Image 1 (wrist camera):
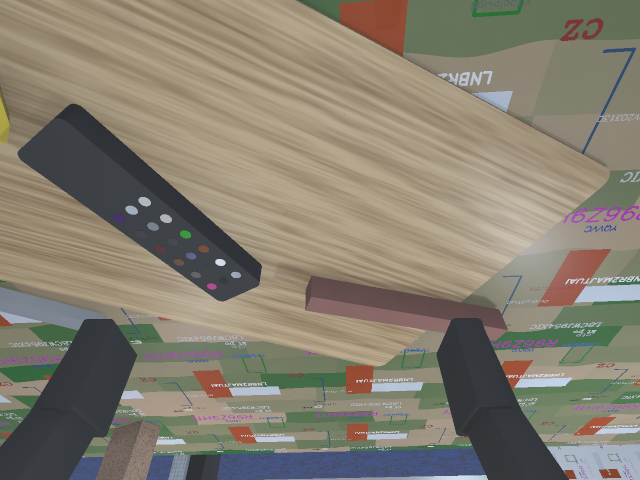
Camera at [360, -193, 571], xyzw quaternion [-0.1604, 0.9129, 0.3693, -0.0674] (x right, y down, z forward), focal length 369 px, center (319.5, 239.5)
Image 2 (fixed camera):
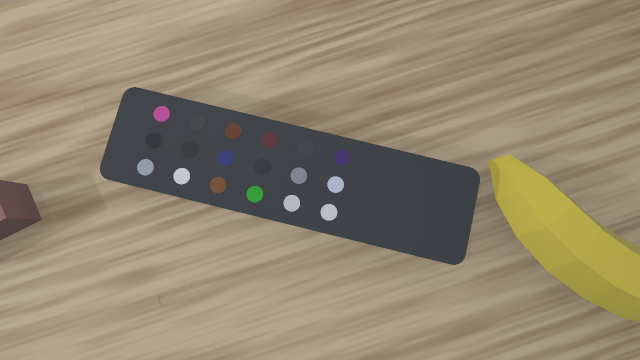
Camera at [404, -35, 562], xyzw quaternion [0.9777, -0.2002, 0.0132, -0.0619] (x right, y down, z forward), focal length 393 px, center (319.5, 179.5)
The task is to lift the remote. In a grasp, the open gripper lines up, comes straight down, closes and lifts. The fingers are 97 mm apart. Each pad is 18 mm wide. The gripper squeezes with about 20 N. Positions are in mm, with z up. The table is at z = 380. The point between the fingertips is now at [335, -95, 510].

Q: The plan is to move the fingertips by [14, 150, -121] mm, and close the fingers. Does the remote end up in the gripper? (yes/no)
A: no
